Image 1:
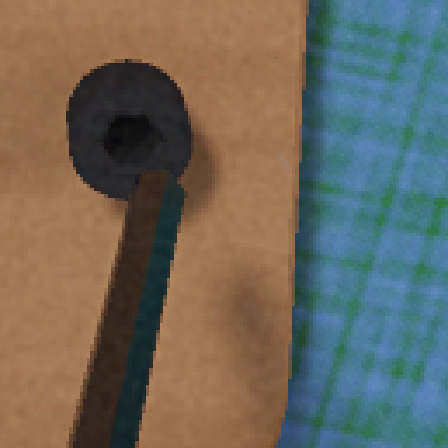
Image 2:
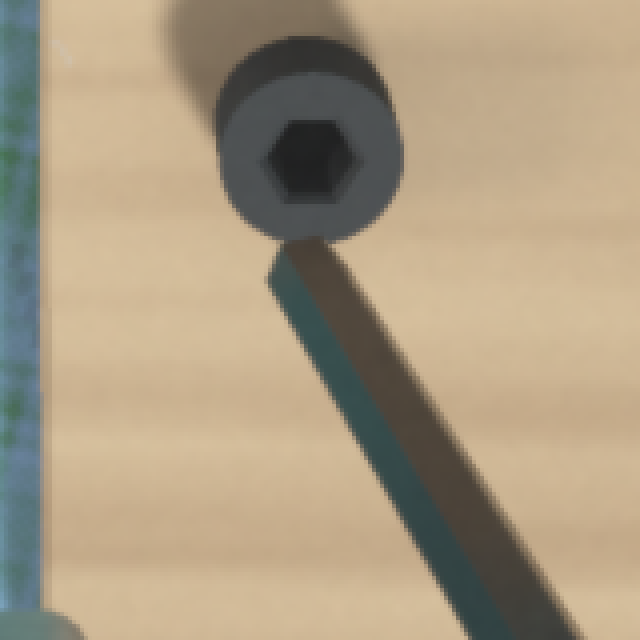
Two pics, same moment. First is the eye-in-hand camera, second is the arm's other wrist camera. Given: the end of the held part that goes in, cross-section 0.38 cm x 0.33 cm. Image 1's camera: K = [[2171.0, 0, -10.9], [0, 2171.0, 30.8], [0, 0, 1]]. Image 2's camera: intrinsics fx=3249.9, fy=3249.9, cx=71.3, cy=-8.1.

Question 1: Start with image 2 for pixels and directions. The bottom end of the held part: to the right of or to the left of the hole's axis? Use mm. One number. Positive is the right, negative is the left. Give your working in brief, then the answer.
Tip at (304, 270), hole at (311, 160)
Gap along the axis ≈ 11.6 mm
Pushed straight in, it lands at (288, 177)
Its miss has a component of 25.9 px to the left
Scale that way ≈ 20.63 px/mm
Offset = 25.9 / 20.63 = 1.3 mm
Final answer: -1.3
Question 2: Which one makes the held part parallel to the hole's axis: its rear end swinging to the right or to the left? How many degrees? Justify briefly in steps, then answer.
Tip at (304, 270)
30 mm back along its center line: (490, 578)
If it were straight, that would be at (360, 591)
The difference has a component of 130.8 px to the right
At about 27.48 px/mm, that's 130.8 / 27.48 = 4.8 mm
Its rear end leans asin(4.8 / 30) = 9° that way, so its tip points to the left
Final answer: left, 9 deg
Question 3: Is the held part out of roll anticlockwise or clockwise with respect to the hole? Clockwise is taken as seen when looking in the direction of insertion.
anticlockwise
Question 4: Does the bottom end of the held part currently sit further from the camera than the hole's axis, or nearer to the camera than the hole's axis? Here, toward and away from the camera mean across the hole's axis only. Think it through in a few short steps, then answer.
Image 2: tip at (304, 270), hole at (311, 160)
Image 1: tip at (158, 193), hole at (131, 143)
Let g be the gap along the axis, d the offset away from image 2's camera, and s the offset to the right in image 2
s ≈ -1.3 mm
In image 2 it looks 4.8 mm out along the axis: 0.36 g + 0.93 d + 0.01 s = 4.8
In image 1 it looks 3.6 mm out along the axis: 0.37 g - 0.93 d + 0.01 s = 3.6
Solving: g = 11.5 mm, d = 0.7 mm
Final answer: further
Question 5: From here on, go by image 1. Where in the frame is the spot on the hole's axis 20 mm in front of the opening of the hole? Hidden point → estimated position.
(150, 256)
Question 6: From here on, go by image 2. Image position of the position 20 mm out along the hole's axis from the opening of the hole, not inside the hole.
(344, 328)
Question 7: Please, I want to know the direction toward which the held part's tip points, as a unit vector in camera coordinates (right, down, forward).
[-0.16, -0.30, 0.94]
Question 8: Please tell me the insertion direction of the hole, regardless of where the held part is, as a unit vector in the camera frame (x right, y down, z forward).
[0.00, -0.31, 0.95]
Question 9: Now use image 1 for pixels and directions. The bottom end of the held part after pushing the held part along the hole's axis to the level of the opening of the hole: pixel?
(146, 131)
